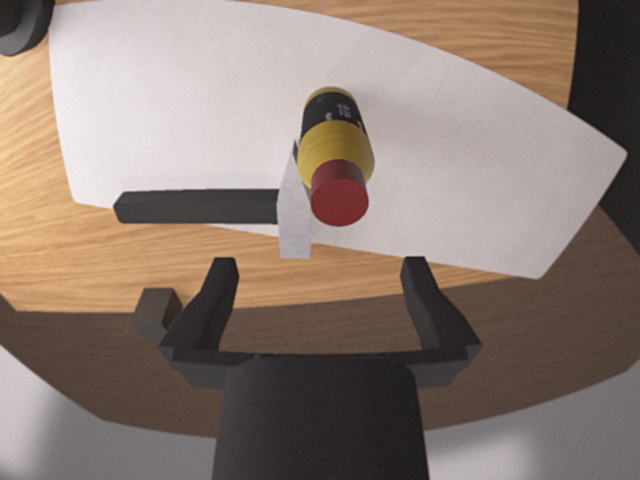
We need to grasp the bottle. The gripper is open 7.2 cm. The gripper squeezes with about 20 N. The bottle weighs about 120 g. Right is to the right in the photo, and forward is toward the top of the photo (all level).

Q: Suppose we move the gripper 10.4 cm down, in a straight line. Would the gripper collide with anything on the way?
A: Yes.

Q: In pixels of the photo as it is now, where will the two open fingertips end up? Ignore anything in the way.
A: [266, 157] and [371, 156]
